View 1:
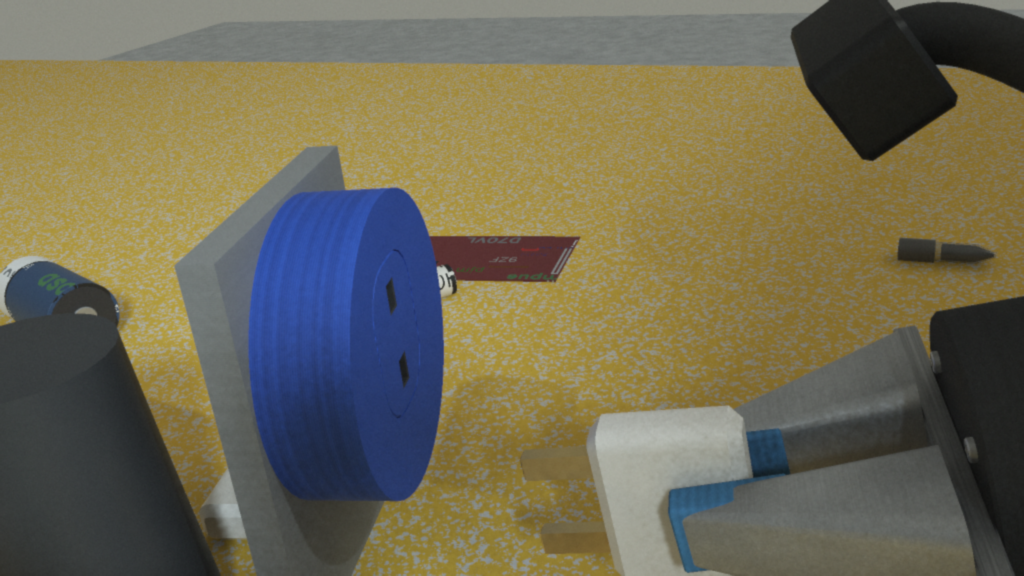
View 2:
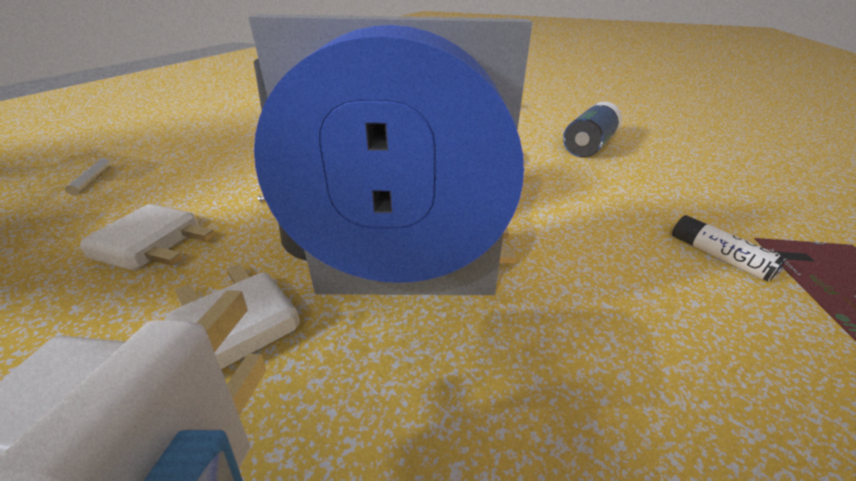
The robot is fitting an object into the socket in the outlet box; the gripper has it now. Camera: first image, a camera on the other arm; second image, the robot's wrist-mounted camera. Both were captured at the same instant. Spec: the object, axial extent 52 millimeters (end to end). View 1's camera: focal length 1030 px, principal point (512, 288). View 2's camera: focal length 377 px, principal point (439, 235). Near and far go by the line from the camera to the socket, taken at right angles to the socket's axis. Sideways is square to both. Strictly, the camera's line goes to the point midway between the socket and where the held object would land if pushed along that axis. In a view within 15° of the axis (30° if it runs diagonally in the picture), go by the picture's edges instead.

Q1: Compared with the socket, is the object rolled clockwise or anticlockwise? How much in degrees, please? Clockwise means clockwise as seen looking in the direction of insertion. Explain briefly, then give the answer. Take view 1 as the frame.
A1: Across its leading end, its midline runs from (520, 454) to (545, 548)
Matched to the socket, that would run from (520, 453) to (545, 549)
So it's rolled about 1° anticlockwise
Answer: Anticlockwise, 1°
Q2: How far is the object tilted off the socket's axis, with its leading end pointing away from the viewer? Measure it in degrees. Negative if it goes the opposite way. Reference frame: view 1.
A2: 7
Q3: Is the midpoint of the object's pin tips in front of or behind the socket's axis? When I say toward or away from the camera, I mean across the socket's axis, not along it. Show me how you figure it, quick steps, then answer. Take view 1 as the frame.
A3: View 1: leading end at (533, 502), socket at (397, 333)
View 2: leading end at (248, 331), socket at (379, 171)
Let g be the gap along the axis, d the offset away from view 1's camera, and s the offset downward in view 1
s ≈ 42.8 mm
In view 1 it looks 31.9 mm out along the axis: 0.95 g + 0.3 d - 0.02 s = 31.9
In view 2 it looks -21.8 mm across the axis (right is positive): 0.97 d - 0.23 s = -21.8
Solving: g = 38.4 mm, d = -12.3 mm
Answer: In front
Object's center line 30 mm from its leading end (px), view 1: (656, 497)
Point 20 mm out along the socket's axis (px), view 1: (471, 331)
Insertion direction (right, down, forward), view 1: [-0.98, 0.03, 0.19]
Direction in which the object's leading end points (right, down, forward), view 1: [-0.95, 0.10, 0.31]
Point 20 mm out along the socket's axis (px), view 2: (370, 203)
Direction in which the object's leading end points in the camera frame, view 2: [0.07, -0.47, 0.88]
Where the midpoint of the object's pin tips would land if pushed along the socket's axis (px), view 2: (293, 247)
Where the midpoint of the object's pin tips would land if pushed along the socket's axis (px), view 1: (381, 501)
